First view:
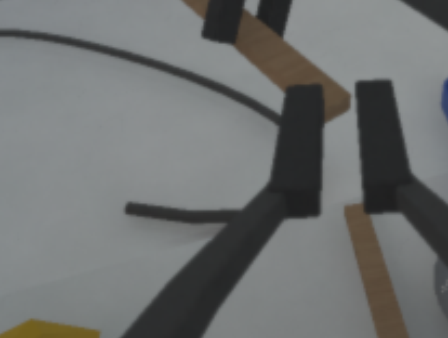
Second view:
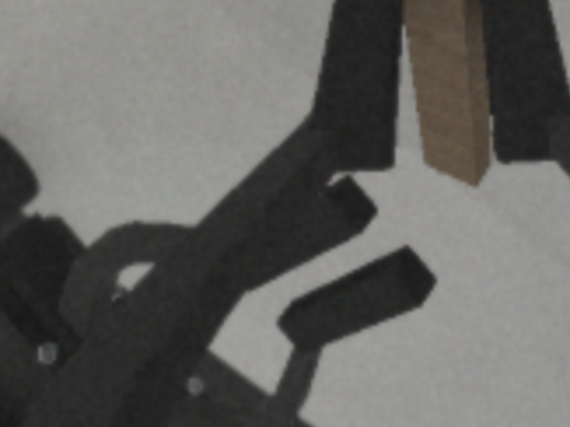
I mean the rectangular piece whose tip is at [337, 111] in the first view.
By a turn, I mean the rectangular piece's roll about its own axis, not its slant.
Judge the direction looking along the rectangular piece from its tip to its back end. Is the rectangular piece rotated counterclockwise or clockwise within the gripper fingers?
Counterclockwise
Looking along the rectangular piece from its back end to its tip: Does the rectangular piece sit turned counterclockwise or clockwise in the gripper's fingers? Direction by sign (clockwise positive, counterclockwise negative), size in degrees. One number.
31
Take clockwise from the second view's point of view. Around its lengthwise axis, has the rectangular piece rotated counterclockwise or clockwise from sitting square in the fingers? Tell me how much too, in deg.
31° clockwise
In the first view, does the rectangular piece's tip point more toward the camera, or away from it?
Toward
